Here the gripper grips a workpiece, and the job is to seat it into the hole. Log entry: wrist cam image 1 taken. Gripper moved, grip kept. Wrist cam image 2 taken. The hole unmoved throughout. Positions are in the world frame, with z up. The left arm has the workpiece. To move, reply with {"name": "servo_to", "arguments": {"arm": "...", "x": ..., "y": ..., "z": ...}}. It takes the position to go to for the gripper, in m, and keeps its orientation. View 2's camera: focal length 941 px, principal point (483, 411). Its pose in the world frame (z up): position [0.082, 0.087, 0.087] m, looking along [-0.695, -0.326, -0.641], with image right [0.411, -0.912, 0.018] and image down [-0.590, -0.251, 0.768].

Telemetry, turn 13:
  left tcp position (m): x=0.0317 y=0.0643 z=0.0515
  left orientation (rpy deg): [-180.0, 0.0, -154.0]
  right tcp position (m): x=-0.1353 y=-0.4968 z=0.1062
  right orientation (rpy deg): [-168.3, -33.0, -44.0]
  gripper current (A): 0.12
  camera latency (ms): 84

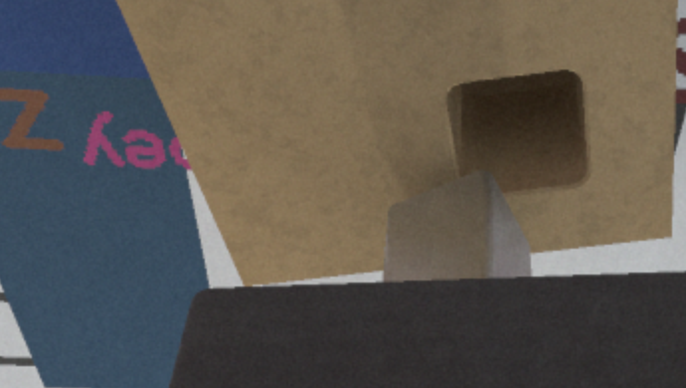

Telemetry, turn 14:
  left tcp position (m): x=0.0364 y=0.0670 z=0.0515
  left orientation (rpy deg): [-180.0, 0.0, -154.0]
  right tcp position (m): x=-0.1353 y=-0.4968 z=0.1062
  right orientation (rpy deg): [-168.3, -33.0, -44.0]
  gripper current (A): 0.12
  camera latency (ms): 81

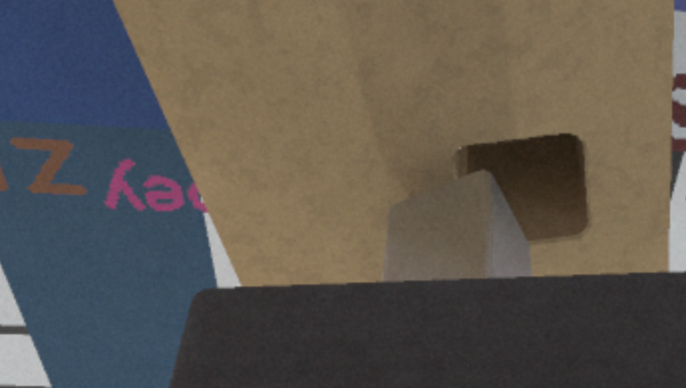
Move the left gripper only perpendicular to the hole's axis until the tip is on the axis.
{"name": "servo_to", "arguments": {"arm": "left", "x": 0.0399, "y": 0.0628, "z": 0.0515}}
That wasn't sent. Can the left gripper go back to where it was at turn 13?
{"name": "servo_to", "arguments": {"arm": "left", "x": 0.0317, "y": 0.0643, "z": 0.0515}}
